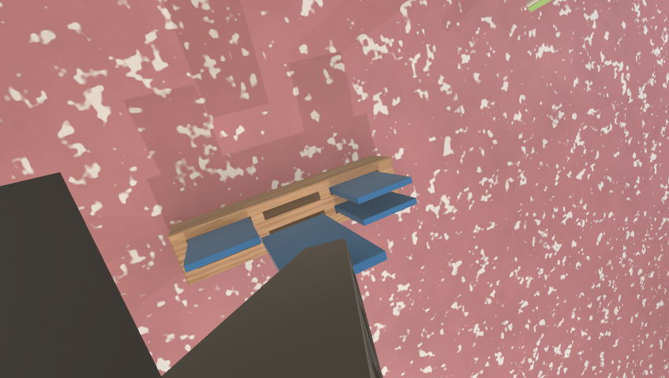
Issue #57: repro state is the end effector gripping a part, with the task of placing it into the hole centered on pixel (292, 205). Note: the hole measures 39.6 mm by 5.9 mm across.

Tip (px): (294, 228)
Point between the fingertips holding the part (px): (329, 258)
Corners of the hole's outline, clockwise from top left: (262, 212), (318, 191), (320, 199), (265, 220)
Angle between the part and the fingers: 22 degrees
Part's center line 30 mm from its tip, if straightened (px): (309, 243)
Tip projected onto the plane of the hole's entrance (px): (281, 216)
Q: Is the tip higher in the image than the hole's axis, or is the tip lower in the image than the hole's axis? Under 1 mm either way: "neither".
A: Lower
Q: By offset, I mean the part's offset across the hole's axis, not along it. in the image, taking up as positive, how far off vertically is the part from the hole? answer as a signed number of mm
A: -6.8 mm
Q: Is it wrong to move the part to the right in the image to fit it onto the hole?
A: No
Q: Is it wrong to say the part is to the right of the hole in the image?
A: Yes
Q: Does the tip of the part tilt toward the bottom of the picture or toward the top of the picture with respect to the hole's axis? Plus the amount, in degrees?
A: 0 degrees
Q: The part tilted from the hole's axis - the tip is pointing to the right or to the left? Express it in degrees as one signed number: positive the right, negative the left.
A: 0
